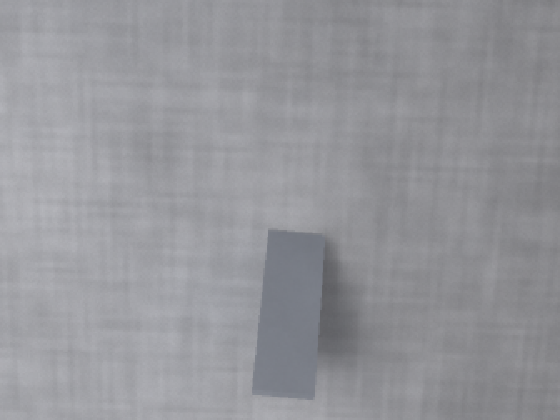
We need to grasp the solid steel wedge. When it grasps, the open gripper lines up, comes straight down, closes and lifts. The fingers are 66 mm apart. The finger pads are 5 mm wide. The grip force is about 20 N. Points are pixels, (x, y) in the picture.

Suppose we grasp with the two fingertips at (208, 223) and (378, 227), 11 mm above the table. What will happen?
The fingers miss it, and close on air.
